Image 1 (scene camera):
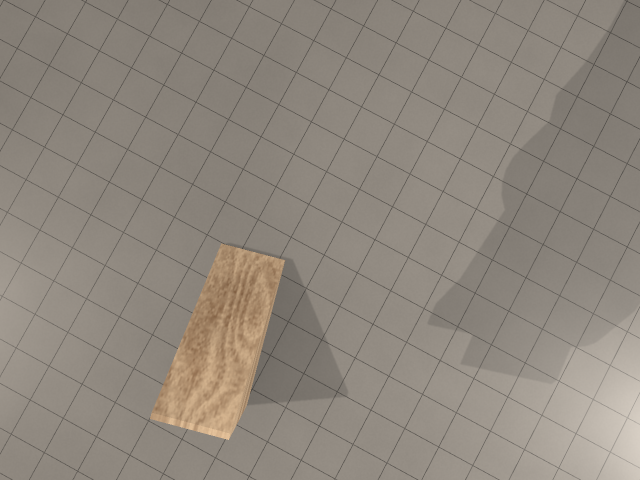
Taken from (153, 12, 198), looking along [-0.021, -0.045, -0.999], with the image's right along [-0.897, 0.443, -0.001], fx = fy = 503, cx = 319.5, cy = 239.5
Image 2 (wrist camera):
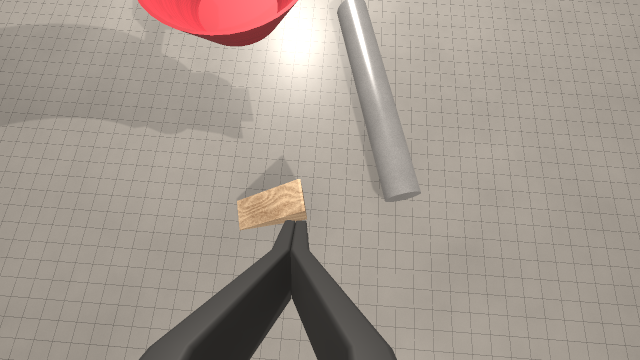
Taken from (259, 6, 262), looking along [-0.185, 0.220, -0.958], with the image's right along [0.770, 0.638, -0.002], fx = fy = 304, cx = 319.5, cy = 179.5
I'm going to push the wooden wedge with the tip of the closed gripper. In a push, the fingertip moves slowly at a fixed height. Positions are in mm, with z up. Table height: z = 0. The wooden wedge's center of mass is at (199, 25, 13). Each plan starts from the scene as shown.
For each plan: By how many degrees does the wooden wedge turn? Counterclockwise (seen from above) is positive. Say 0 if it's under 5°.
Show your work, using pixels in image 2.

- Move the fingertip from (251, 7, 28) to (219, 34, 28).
Center of mass: (279, 205)
Path: (313, 262) to (304, 208)
Looking along the push, its line passes 20 mm right of the center of mass.
Pushing on the right turns it counterclockwise.
Answer: 19

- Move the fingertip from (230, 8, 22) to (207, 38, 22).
Center of mass: (279, 205)
Path: (293, 244) to (297, 197)
Looking along the push, its line passes 15 mm right of the center of mass.
Pushing on the right turns it counterclockwise.
Answer: 40

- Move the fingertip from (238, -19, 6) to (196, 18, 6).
Center of mass: (279, 205)
Path: (281, 279) to (272, 210)
Looking along the push, its line passes 7 mm left of the center of mass.
Pushing on the left turns it clockwise.
Answer: -30

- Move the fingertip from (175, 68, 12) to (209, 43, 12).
Center of mass: (279, 205)
Path: (291, 151) to (302, 196)
Looking along the push, its line passes 20 mm left of the center of mass.
Pushing on the left turns it clockwise.
Answer: -63

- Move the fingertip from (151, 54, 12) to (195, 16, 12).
Center of mass: (279, 205)
Path: (262, 147) to (269, 210)
Looking along the push, its line passes 9 mm right of the center of mass.
Pushing on the right turns it counterclockwise.
Answer: 54

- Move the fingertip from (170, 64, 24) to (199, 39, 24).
Center of mass: (279, 205)
Path: (283, 146) to (290, 189)
Looking along the push, its line passes 11 mm left of the center of mass.
Pushing on the left turns it clockwise.
Answer: -39

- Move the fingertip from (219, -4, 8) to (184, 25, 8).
Center of mass: (279, 205)
Path: (275, 247) to (267, 195)
Looking along the push, its line passes 9 mm left of the center of mass.
Pushing on the left turns it clockwise.
Answer: -60
